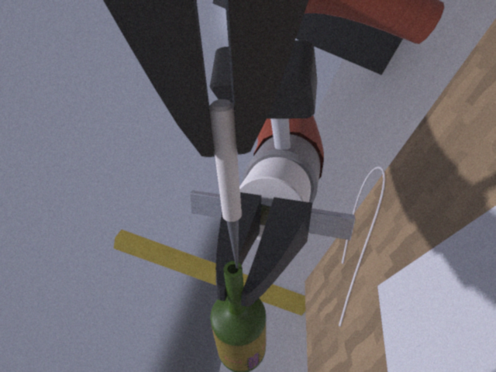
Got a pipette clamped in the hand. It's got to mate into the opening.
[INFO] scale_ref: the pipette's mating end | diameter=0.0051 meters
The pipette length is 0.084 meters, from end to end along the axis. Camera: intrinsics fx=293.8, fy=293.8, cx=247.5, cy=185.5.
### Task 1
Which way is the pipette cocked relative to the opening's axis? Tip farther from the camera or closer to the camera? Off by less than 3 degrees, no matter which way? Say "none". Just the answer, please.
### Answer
none
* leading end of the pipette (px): x=237, y=267
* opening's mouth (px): x=233, y=268
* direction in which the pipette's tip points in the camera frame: [0.03, 0.77, 0.64]
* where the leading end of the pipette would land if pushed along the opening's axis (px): x=237, y=267
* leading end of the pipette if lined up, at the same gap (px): x=233, y=268
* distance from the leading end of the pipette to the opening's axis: 2 mm
